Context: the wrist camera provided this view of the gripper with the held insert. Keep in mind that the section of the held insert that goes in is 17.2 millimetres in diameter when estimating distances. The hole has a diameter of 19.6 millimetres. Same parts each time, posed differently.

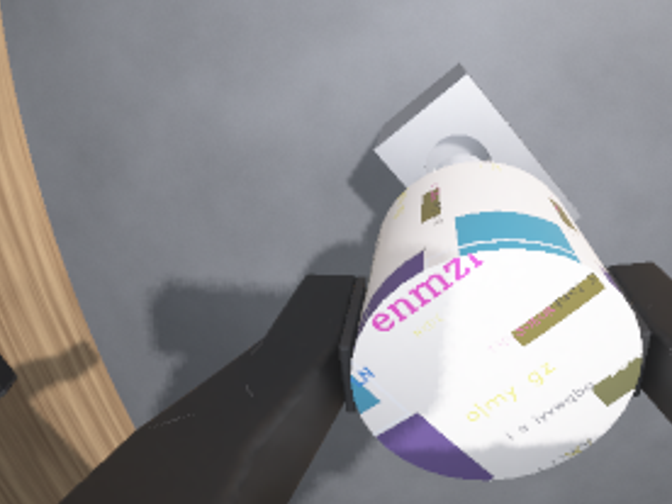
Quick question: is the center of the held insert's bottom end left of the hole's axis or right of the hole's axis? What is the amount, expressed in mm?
0.0 mm
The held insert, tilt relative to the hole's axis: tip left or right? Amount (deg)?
0.0°
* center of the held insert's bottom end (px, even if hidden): (462, 185)

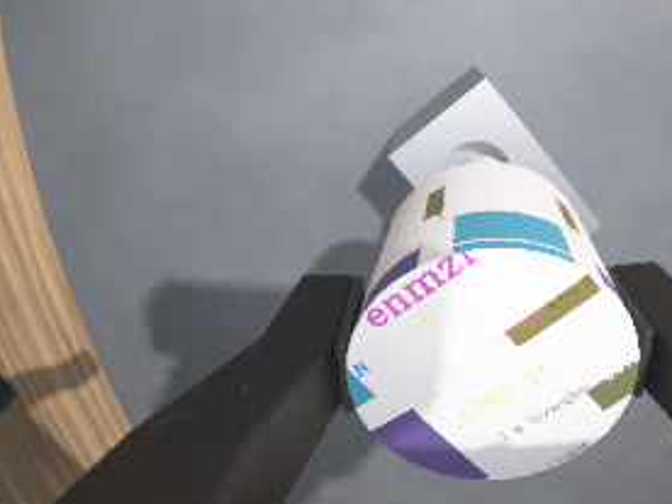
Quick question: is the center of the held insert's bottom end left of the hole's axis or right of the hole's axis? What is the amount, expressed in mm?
left, 0.1 mm
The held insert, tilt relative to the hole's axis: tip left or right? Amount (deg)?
right, 3.4°
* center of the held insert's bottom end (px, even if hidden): (479, 186)

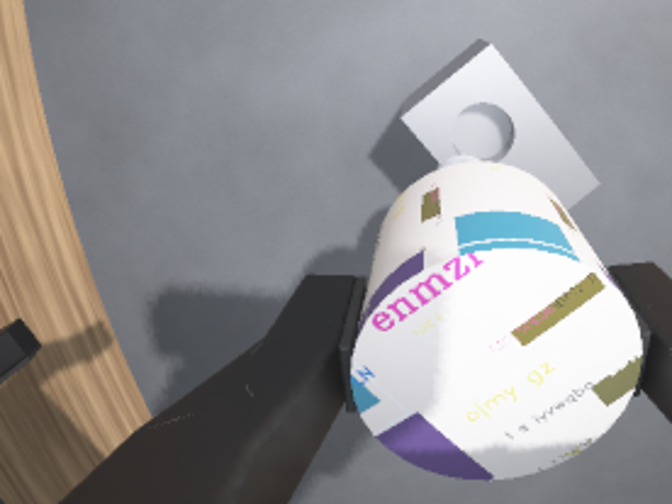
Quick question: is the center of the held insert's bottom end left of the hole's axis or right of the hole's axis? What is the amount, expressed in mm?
left, 7.6 mm
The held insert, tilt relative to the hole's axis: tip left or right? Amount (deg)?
0.0°
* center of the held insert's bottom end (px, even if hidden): (462, 185)

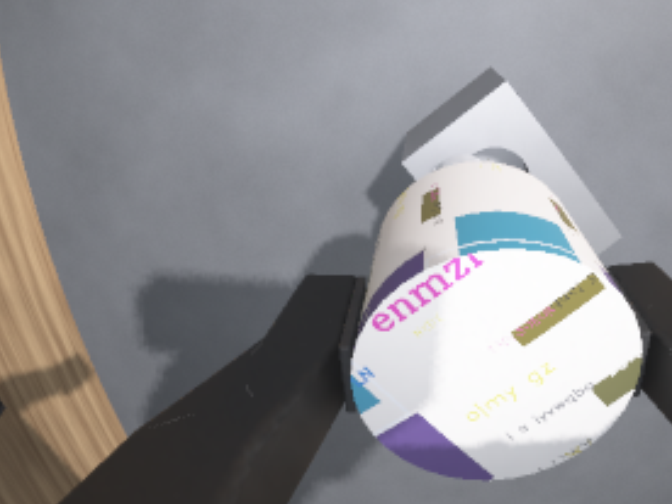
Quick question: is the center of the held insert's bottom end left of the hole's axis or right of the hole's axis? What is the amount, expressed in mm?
left, 8.3 mm
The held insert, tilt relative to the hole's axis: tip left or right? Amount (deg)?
0.0°
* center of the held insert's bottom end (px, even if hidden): (462, 185)

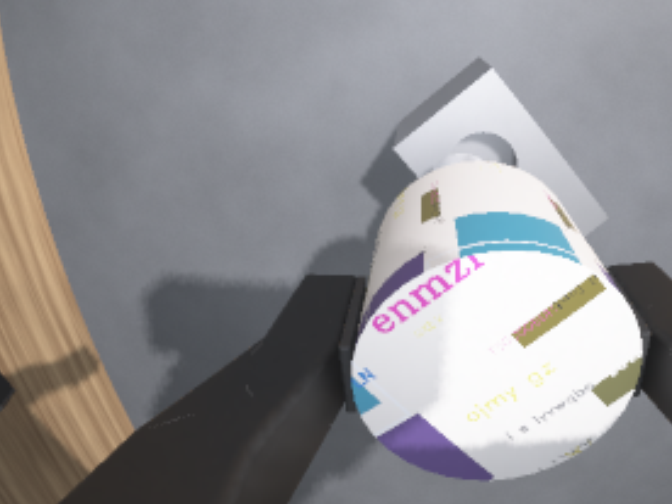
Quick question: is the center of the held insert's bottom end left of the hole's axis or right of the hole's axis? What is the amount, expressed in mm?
left, 6.9 mm
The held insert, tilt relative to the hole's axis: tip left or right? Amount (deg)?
left, 0.3°
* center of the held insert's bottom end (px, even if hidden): (460, 184)

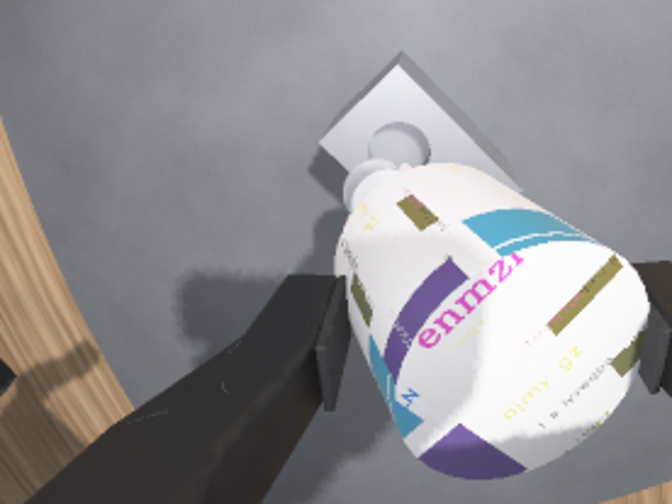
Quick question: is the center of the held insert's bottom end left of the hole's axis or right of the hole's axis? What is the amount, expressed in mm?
left, 4.7 mm
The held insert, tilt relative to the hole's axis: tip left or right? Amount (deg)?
left, 17.6°
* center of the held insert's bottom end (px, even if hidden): (374, 190)

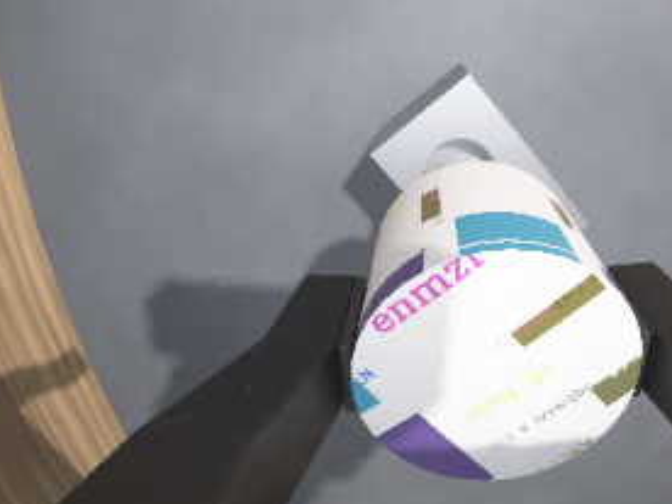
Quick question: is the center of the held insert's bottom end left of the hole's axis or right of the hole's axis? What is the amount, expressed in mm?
left, 0.2 mm
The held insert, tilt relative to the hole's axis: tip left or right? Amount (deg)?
left, 0.1°
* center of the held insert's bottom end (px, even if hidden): (461, 184)

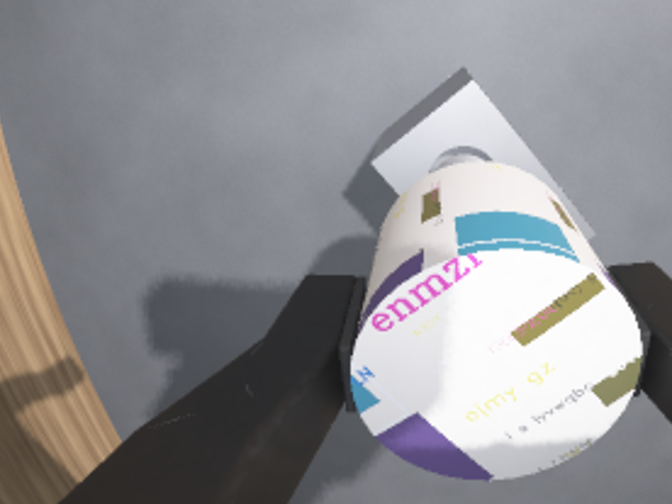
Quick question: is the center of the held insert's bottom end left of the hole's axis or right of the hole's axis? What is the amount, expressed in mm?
left, 0.2 mm
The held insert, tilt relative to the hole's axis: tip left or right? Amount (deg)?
right, 0.3°
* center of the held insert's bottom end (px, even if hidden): (463, 185)
